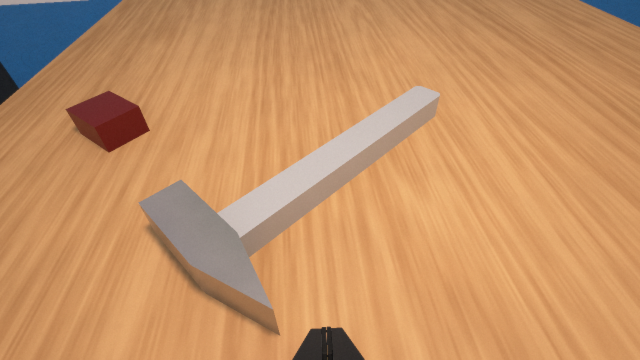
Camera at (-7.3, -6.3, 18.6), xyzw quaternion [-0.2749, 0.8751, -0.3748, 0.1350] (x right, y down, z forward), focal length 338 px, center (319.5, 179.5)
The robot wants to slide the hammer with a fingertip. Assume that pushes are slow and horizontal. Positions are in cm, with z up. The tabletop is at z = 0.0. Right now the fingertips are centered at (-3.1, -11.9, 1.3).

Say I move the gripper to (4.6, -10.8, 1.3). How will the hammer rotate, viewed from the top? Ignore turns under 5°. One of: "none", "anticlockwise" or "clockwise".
clockwise
